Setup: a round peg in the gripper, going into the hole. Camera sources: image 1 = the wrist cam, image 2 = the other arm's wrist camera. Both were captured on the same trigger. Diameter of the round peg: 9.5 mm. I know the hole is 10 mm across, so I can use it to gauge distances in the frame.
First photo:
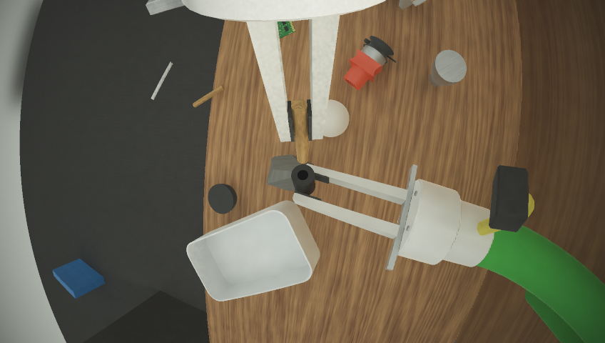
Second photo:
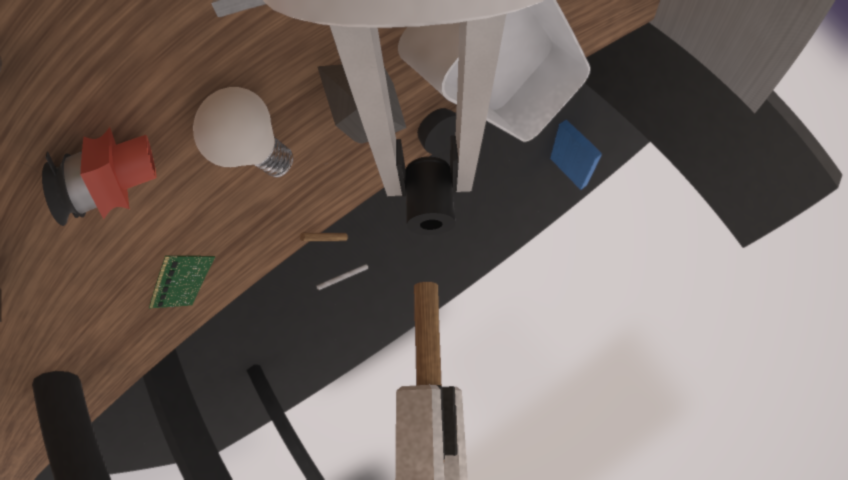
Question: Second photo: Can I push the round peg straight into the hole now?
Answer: Not yet. Shift the round peg 4 mm right and 1 mm away from the camera. Then push it straight in.
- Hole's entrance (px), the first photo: (302, 175)
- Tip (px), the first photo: (302, 158)
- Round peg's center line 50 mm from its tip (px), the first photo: (300, 123)
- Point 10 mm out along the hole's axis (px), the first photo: (302, 170)
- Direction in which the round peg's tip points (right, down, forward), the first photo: [0.03, 0.41, 0.91]
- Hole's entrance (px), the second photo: (431, 224)
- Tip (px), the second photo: (425, 285)
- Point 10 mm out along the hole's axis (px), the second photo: (432, 245)
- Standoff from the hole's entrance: 28 mm
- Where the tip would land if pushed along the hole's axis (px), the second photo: (422, 224)
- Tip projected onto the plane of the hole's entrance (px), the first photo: (305, 171)

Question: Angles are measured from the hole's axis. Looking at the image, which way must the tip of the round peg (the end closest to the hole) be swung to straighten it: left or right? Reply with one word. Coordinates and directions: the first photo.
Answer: right

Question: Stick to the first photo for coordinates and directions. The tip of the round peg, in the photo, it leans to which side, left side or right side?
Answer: left
